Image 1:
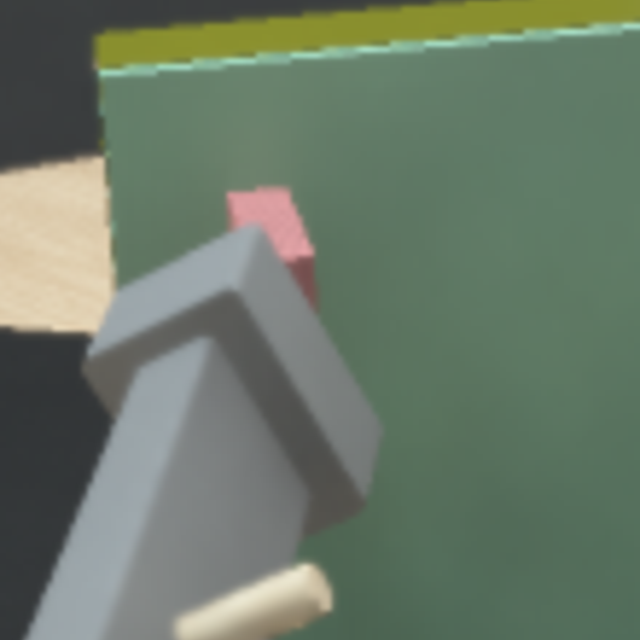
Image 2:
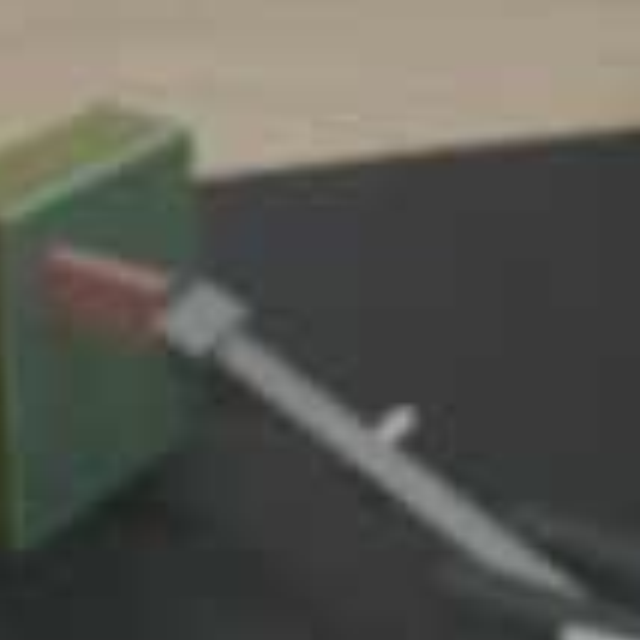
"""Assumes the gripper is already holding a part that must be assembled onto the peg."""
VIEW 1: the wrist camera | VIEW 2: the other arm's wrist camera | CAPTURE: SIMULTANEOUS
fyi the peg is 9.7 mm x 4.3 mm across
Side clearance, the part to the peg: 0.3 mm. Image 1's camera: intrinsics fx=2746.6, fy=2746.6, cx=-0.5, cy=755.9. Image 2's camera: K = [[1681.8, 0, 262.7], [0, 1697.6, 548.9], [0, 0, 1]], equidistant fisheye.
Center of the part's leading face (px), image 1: [248, 363]
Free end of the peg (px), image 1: [284, 333]
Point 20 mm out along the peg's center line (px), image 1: [311, 414]
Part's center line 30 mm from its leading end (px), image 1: [168, 601]
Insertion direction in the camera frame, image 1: [0.02, -0.38, 0.93]
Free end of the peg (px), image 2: [168, 315]
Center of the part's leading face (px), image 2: [189, 333]
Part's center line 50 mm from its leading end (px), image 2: [427, 515]
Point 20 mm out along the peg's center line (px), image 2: [276, 350]
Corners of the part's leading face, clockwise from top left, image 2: [150, 323], [203, 277], [225, 343], [174, 387]
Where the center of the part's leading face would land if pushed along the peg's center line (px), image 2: [157, 323]
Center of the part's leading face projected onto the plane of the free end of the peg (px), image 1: [243, 341]
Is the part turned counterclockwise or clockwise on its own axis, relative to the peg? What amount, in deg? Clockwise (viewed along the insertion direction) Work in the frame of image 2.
Counterclockwise, 27°
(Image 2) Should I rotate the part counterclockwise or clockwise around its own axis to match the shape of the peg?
Clockwise
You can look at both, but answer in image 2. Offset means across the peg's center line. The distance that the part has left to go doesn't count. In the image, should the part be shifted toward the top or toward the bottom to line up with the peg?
Toward the top
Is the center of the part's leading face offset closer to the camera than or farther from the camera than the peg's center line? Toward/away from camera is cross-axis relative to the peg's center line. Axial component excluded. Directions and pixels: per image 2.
Closer
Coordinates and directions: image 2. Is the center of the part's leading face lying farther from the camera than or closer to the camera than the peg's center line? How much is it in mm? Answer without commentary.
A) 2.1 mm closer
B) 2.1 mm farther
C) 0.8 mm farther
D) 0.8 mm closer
A
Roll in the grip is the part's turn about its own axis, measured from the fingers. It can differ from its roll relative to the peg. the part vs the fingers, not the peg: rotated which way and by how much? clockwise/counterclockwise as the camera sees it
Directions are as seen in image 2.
counterclockwise, 33°
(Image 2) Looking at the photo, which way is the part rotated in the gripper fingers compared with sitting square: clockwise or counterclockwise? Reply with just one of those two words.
counterclockwise
